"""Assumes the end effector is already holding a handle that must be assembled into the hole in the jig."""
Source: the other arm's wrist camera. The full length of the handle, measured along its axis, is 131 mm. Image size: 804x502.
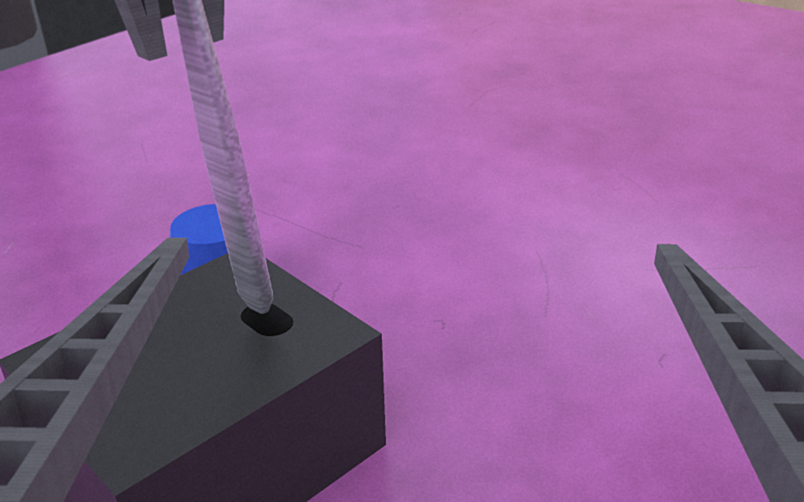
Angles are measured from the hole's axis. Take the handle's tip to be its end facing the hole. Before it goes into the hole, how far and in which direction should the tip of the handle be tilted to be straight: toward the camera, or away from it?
4° toward the camera
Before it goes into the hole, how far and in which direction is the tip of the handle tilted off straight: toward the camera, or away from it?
4° away from the camera
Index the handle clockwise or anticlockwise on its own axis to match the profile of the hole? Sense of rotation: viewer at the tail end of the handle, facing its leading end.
clockwise
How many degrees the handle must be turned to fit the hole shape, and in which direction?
9° clockwise
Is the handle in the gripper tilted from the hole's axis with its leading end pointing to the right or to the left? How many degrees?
right, 4 deg
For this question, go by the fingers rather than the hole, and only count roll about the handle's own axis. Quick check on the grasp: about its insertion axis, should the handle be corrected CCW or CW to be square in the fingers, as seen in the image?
CW
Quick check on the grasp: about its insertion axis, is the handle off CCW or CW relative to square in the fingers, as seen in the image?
CCW
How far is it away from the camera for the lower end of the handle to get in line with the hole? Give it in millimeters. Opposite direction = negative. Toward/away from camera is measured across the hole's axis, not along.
1
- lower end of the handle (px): (258, 307)
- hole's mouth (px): (266, 318)
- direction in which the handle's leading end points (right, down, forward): [0.07, 0.78, 0.62]
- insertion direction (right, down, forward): [0.02, 0.84, 0.55]
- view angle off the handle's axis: 50 deg
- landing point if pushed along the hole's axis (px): (260, 321)
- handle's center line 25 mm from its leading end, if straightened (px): (245, 215)
